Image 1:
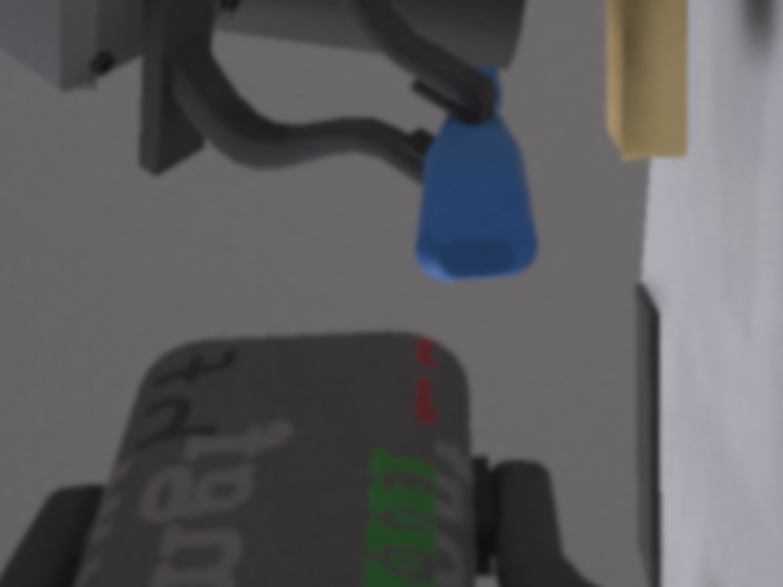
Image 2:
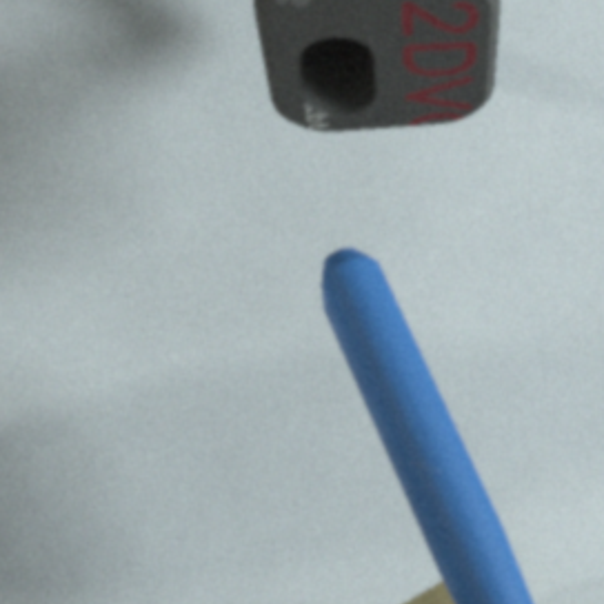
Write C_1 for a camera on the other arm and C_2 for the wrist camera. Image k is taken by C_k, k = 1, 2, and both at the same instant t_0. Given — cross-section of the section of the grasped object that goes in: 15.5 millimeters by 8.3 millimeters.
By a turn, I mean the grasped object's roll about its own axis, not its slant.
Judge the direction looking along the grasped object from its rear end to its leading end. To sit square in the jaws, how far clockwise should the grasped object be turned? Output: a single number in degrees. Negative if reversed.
-13
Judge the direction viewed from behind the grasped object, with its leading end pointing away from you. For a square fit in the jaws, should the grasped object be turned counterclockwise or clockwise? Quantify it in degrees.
counterclockwise, 13 deg
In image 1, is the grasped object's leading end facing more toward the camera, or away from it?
toward
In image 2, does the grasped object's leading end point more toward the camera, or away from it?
away
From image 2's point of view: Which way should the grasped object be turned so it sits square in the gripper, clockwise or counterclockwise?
counterclockwise
